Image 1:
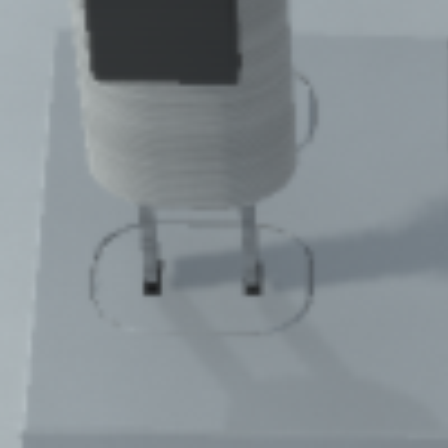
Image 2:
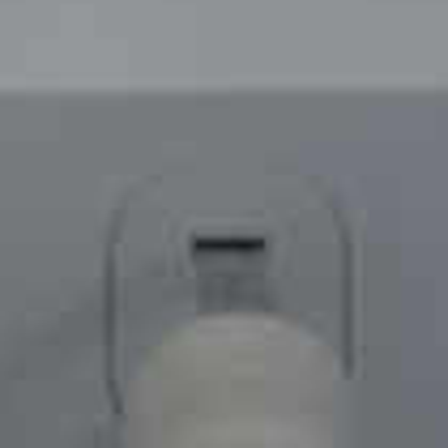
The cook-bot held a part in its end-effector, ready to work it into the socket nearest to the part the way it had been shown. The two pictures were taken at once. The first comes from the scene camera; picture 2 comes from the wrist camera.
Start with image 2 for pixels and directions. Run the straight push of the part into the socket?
Yes. It's lined up and straight, so slide it straight in.
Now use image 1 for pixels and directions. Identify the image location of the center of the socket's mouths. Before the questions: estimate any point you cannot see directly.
(203,277)
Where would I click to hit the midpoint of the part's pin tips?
(202,269)
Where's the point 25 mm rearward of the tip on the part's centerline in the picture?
(188,106)
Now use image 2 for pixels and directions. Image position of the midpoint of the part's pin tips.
(229,325)
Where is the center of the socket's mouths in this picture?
(228,316)
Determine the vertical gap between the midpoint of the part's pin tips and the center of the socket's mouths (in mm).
1.3 mm
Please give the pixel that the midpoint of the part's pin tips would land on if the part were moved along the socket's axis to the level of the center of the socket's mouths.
(229,316)
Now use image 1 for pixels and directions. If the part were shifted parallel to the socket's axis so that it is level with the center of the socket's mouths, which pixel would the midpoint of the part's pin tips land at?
(203,277)
